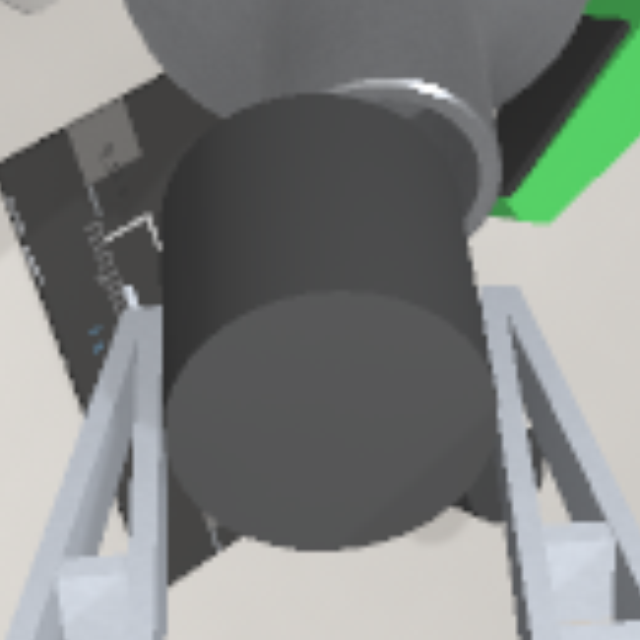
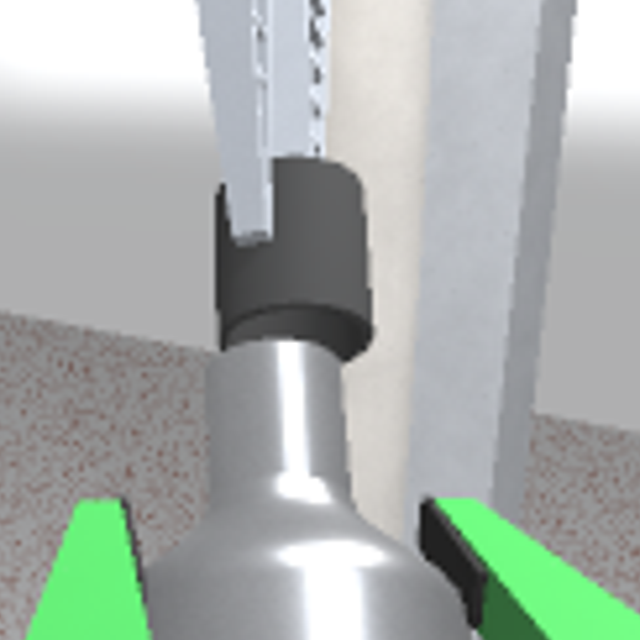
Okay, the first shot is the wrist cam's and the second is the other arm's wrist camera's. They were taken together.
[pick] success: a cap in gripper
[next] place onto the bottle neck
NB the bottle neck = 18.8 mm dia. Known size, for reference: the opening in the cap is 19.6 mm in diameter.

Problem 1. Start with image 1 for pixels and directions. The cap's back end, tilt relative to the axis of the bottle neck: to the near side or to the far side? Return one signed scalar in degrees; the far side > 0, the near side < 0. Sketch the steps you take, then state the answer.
If it were straight, the cap would be seen about 37° from end-on
It's seen about 35° from end-on
Its back end leans 37 - 35 = 2° to the near side, so its leading end points to the far side
Answer: -2
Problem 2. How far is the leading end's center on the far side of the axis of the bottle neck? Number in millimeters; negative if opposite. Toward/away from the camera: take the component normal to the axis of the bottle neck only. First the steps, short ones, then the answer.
Image 1: leading end at (311, 218), bottle neck at (382, 181)
Image 2: leading end at (294, 341), bottle neck at (272, 369)
Let g be the gap along the axis, d the offset away from image 1's camera, and s the offset to the right in image 1
s ≈ -5.6 mm
In image 1 it looks 2.3 mm out along the axis: 0.59 g + 0.81 d + 0.02 s = 2.3
In image 2 it looks 4.0 mm out along the axis: 0.89 g - 0.11 d + 0.44 s = 4.0
Solving: g = 7.0 mm, d = -2.1 mm
Answer: -2.1
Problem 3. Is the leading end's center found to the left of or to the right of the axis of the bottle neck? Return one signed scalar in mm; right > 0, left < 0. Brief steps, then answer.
Leading end at (311, 218), bottle neck at (382, 181)
Gap along the axis ≈ 7.0 mm
Pushed straight on, it lands at (308, 164)
Its miss has a component of 72.6 px left
Scale that way ≈ 12.91 px/mm
Offset = 72.6 / 12.91 = 5.6 mm
Answer: -5.6
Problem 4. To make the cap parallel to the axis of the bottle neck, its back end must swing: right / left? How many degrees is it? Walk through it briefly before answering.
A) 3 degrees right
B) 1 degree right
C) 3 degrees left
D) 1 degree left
Leading end at (311, 218)
20 mm back along its center line: (328, 384)
If it were straight, that would be at (321, 393)
The difference has a component of 7.9 px right
At about 14.63 px/mm, that's 7.9 / 14.63 = 0.5 mm
Its back end leans asin(0.5 / 20) = 1° that way, so its leading end points left
Answer: D
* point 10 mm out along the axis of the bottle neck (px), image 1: (389, 259)
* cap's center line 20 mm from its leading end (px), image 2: (290, 222)
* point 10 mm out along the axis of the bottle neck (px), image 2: (268, 307)
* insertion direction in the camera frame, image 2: [-0.02, 0.88, -0.48]
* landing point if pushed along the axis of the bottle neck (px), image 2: (297, 384)
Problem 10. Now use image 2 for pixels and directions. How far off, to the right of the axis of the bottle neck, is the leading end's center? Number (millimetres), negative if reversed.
+3.4
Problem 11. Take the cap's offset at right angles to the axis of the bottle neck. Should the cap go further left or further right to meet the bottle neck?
left
